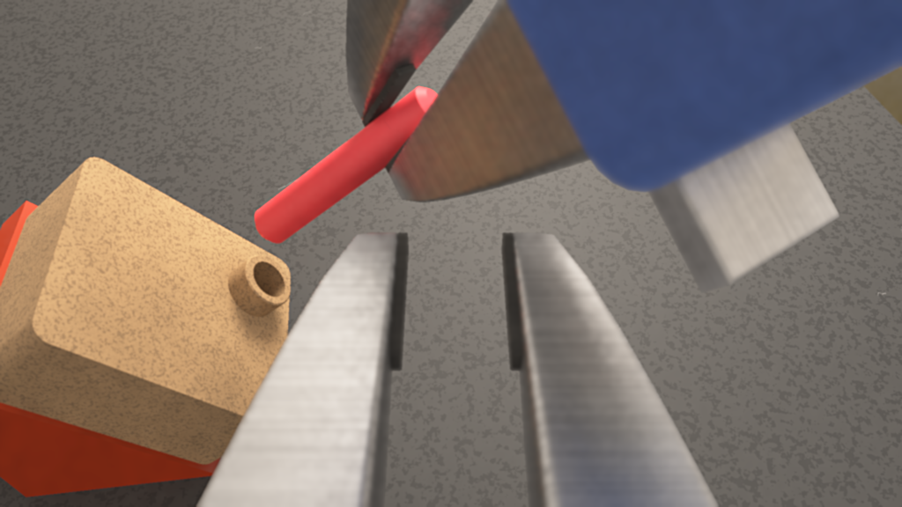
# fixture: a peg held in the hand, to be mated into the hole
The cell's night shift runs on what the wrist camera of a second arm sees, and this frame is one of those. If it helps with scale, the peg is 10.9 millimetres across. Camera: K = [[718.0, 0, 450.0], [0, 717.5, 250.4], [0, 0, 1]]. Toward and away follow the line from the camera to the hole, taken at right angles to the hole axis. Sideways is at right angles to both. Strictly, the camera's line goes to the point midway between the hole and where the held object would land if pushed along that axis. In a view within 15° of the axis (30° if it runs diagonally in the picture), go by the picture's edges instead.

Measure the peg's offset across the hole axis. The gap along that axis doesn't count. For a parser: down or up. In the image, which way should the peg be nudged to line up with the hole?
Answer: down

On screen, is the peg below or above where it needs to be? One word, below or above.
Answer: above

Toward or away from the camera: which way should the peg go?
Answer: Away from the camera
